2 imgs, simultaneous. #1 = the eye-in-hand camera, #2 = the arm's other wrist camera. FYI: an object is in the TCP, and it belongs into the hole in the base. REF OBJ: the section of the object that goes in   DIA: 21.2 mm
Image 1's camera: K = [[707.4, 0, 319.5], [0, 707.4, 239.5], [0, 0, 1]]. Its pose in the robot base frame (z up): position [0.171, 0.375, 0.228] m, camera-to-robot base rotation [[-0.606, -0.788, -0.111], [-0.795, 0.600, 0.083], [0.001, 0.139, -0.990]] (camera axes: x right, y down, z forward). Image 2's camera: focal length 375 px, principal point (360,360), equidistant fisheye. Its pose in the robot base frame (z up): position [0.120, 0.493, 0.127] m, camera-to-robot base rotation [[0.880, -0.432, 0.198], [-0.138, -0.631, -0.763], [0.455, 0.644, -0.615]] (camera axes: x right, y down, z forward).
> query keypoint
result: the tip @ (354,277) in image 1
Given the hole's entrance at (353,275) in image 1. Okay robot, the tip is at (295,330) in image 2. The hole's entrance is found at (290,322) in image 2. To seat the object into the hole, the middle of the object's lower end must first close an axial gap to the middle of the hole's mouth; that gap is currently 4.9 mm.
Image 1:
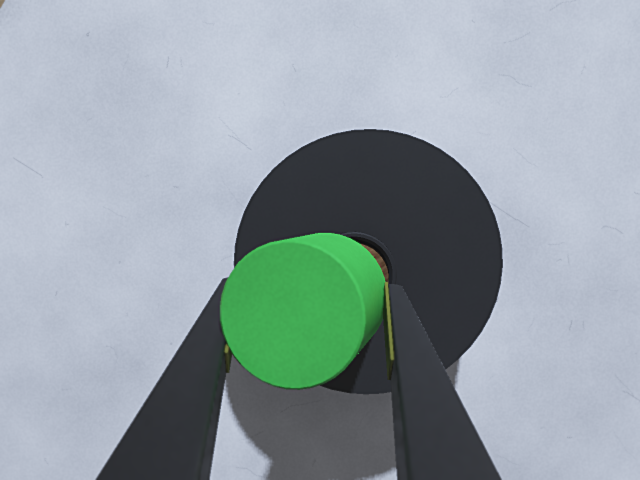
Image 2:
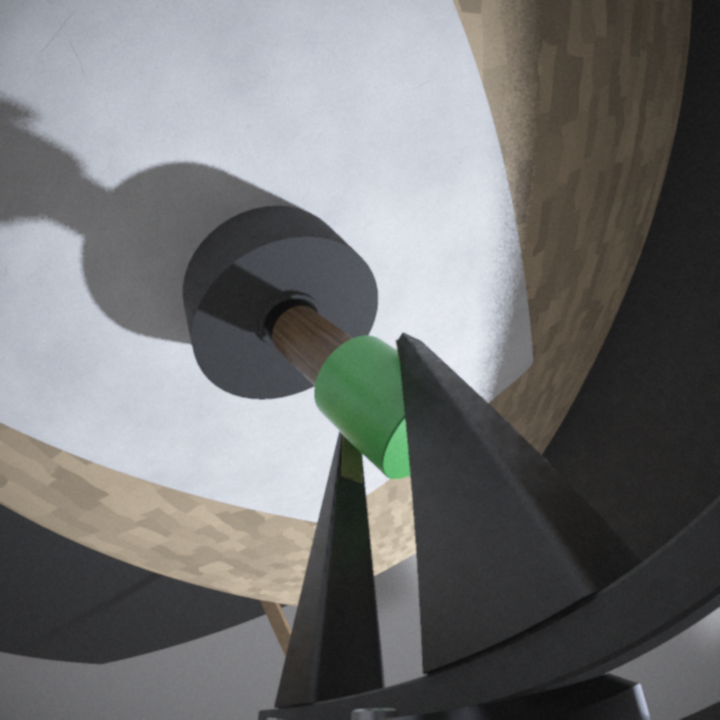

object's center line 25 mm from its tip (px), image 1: (337,287)
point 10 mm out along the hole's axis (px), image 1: (355,281)
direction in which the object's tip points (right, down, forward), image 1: [0.23, -0.05, 0.97]
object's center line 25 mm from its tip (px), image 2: (329,358)
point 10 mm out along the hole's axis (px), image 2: (299,337)
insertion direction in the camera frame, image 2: [-0.46, -0.64, 0.61]
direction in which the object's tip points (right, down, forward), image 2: [-0.60, -0.45, 0.66]
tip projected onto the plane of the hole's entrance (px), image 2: (291,322)
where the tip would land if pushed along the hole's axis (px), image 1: (353,274)
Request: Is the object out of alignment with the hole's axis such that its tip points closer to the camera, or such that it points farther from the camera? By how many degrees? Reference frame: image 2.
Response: 6° farther
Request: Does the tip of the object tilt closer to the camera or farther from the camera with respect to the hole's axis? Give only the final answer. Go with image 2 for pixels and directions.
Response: farther
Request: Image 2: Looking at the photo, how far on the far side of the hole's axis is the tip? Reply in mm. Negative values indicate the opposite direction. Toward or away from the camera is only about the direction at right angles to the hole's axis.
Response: 0.1
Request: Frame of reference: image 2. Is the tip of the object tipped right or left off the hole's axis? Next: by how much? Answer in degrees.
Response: 13° left
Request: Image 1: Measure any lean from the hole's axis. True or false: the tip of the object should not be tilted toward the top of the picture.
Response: False
